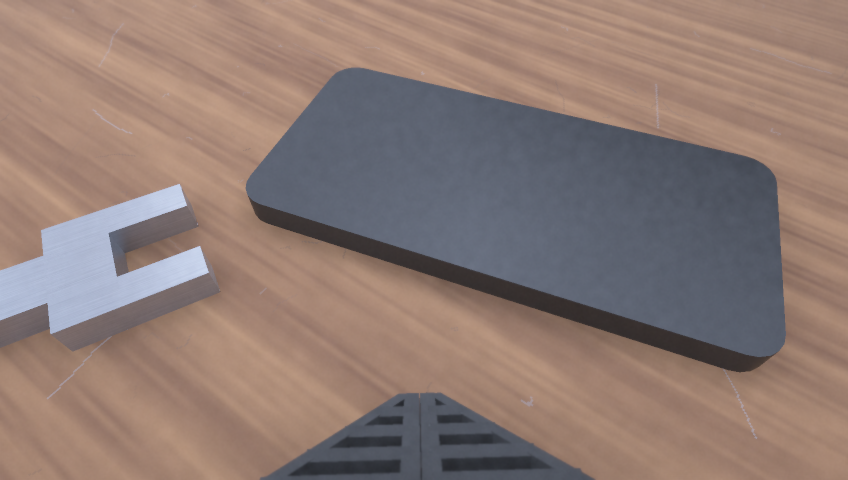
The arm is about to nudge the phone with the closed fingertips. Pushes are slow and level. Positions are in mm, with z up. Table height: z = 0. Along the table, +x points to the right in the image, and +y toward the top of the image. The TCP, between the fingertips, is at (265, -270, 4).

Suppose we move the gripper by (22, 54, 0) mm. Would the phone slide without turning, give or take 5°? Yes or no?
Yes

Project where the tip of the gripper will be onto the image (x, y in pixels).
(495, 227)
